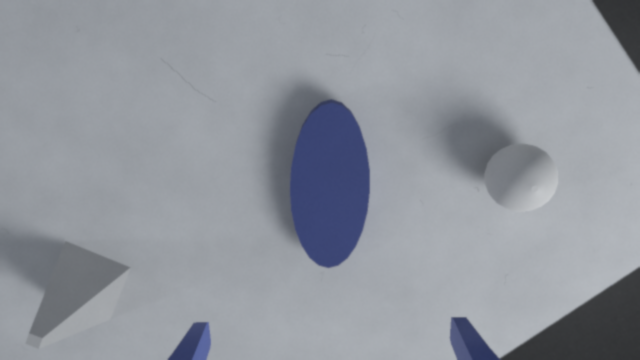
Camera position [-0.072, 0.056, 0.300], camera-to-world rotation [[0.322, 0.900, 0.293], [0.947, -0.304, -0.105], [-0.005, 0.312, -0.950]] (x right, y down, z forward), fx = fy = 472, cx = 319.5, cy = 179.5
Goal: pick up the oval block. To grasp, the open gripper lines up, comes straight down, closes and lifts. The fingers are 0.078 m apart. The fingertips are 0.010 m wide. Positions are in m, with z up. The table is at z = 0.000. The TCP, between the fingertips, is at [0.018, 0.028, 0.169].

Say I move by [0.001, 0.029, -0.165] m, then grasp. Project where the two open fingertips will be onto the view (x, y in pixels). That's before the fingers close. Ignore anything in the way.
[308, 165] and [428, 162]

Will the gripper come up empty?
Yes.
